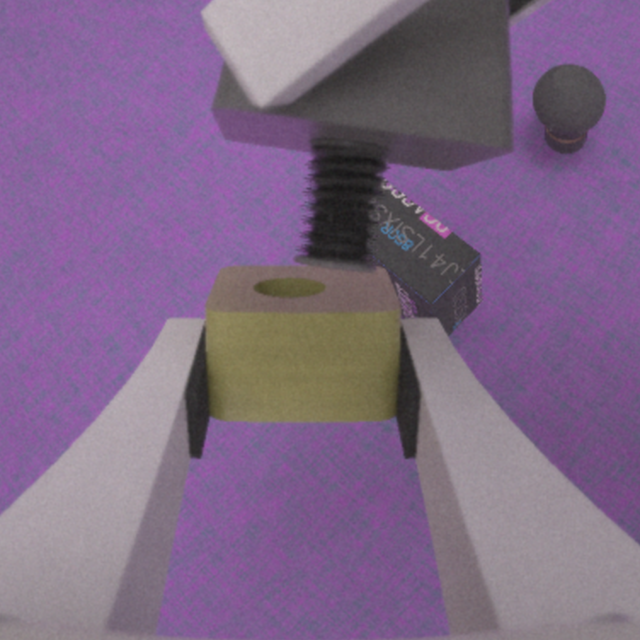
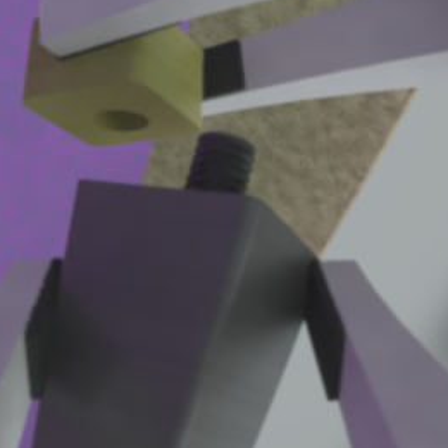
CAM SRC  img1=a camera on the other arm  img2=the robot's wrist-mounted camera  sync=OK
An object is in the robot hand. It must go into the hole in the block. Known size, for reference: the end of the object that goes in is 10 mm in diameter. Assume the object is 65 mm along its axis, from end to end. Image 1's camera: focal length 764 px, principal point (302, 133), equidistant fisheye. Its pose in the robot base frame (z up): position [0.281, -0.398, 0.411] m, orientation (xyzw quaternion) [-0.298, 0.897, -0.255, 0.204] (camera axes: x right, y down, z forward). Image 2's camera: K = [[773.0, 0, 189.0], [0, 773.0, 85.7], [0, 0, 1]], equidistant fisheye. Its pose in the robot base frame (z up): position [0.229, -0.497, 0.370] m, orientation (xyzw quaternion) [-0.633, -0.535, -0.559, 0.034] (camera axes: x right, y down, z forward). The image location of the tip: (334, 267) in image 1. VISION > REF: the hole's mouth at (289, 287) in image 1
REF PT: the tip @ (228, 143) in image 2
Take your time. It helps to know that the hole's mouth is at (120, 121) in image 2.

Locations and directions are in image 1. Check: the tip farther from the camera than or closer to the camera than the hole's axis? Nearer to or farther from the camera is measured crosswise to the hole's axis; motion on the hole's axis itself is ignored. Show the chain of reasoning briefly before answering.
Image 1: tip at (334, 267), hole at (289, 287)
Image 2: tip at (228, 143), hole at (120, 121)
Let g be the gap along the axis, d the offset away from image 1's camera, and s the offset to the right in image 1
s ≈ 5.7 mm
In image 1 it looks 2.3 mm out along the axis: 0.96 g + 0.27 d - 0.01 s = 2.3
In image 2 it looks 17.3 mm across the axis (right is positive): -0.86 d - 0.51 s = 17.3
Solving: g = 9.1 mm, d = -23.5 mm
Answer: closer

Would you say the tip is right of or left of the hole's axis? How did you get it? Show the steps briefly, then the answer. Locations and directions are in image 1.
Tip at (334, 267), hole at (289, 287)
Gap along the axis ≈ 9.1 mm
Pushed straight in, it lands at (333, 342)
Its miss has a component of 43.5 px right
Scale that way ≈ 7.62 px/mm
Offset = 43.5 / 7.62 = 5.7 mm
Answer: right

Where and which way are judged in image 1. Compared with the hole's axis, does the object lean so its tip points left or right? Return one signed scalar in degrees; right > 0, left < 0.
-8

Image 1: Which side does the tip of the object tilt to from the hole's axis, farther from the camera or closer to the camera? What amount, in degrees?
closer, 12°

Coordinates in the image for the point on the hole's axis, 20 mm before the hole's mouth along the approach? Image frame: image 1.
(289, 151)

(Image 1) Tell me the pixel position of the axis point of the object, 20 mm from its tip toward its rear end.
(356, 94)

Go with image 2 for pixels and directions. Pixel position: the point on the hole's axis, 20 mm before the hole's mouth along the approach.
(113, 228)

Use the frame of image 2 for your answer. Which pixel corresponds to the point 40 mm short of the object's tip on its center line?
(159, 389)

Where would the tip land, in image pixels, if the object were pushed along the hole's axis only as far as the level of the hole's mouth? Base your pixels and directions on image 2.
(228, 91)

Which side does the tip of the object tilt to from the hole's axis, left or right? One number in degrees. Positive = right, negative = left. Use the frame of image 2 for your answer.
14

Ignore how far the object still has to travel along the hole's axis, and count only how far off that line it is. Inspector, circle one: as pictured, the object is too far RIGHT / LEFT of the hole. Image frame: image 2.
Right
